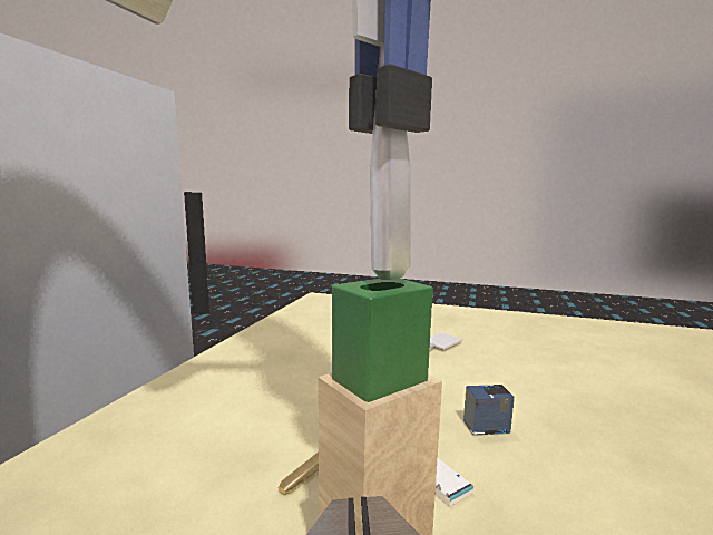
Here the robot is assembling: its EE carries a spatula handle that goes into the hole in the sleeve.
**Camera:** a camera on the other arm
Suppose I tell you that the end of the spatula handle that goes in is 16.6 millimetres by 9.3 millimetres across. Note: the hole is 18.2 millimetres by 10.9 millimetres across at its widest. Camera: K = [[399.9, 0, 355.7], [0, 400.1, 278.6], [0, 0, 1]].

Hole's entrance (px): (382, 286)
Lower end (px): (391, 277)
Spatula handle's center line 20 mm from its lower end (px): (390, 223)
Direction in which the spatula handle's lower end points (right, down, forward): [0.02, 0.98, 0.18]
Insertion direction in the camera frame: [-0.01, 0.98, 0.21]
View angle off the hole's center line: 77.1°
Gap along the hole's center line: 3 mm
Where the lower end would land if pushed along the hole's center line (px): (391, 284)
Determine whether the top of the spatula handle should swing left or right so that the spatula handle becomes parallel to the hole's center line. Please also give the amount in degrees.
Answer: 2.3° right
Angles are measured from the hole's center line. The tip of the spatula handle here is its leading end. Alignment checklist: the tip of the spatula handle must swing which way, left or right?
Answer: left
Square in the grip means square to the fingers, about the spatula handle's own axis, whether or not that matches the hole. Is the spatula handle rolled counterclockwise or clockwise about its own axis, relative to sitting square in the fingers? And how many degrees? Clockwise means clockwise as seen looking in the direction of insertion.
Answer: 1.2° clockwise
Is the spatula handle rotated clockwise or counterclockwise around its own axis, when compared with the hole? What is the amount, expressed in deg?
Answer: 3.3° counterclockwise
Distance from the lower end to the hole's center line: 4 mm
